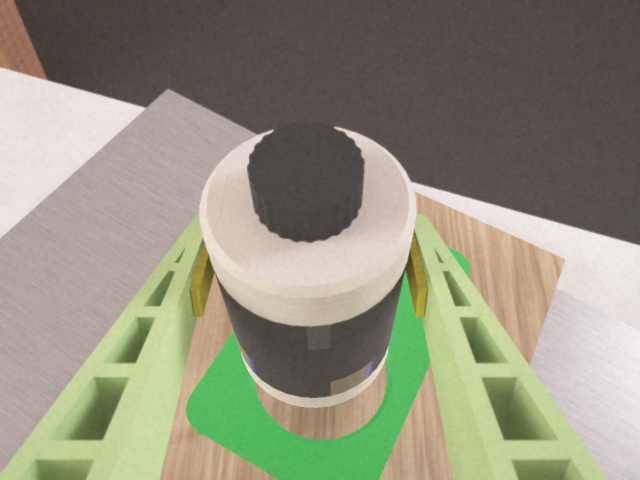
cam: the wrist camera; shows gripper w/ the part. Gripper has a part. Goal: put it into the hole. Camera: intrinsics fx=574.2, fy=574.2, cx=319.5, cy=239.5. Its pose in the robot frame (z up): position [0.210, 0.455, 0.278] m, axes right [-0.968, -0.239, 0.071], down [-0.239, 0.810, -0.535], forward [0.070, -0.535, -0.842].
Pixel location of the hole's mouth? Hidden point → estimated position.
[321, 369]

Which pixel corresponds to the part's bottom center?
[314, 336]

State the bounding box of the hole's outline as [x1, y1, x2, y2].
[254, 308, 388, 437]

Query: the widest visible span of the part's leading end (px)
136 px

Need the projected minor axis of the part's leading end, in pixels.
125 px

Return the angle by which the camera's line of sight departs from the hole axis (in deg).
20°

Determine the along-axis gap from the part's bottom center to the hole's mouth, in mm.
46.2 mm

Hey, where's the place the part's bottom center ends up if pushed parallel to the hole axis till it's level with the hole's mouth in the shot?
[307, 379]

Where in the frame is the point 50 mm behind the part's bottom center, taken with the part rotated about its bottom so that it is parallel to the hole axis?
[325, 266]

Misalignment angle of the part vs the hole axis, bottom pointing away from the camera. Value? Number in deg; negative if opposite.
0

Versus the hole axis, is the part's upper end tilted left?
yes

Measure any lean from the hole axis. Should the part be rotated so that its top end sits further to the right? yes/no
yes

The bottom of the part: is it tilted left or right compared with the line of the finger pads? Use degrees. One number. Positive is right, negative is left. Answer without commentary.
1

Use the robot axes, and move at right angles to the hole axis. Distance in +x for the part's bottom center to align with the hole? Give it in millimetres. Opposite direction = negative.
-4.6

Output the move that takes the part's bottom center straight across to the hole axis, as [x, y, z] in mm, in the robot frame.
[-4.6, -5.9, 0.0]

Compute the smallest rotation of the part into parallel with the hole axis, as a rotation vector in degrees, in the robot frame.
[0, -5, 0]

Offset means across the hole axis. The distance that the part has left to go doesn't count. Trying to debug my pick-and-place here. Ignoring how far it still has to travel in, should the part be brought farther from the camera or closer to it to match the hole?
Farther

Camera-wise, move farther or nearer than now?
Farther

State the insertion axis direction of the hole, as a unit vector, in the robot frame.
[0.00, 0.00, -1.00]
